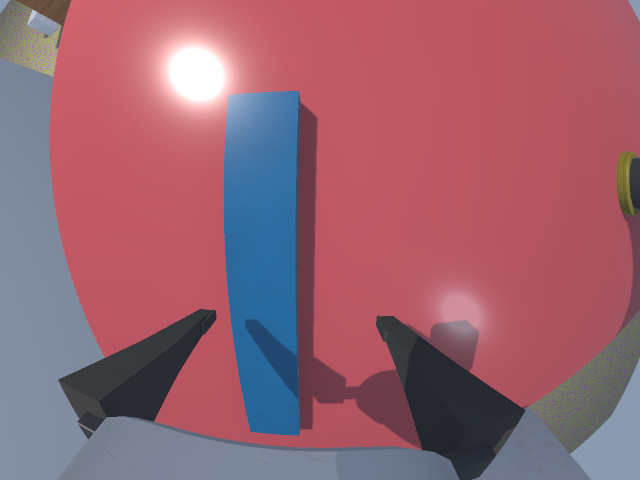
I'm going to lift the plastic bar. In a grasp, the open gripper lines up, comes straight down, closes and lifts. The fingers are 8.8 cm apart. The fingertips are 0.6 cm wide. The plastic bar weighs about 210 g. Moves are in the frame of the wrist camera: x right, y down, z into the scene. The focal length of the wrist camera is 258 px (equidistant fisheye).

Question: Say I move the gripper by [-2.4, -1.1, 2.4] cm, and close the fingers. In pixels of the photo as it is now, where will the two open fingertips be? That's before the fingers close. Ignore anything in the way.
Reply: [197, 285] and [330, 292]

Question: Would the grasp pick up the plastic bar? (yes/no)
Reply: no
